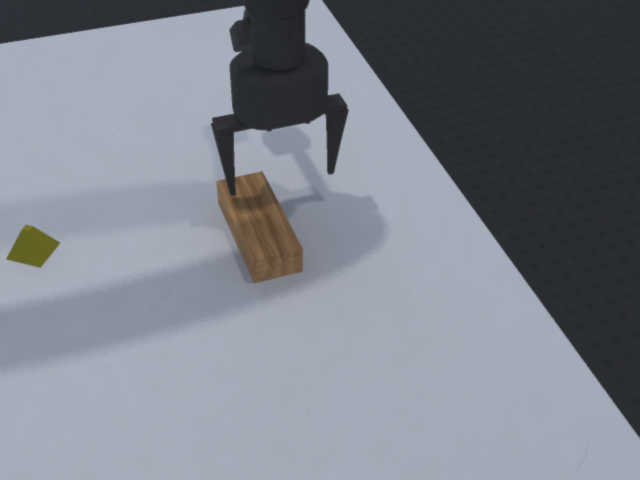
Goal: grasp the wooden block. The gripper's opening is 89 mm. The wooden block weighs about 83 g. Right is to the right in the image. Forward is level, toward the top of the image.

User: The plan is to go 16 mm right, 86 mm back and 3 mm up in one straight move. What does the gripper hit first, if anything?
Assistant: Nothing
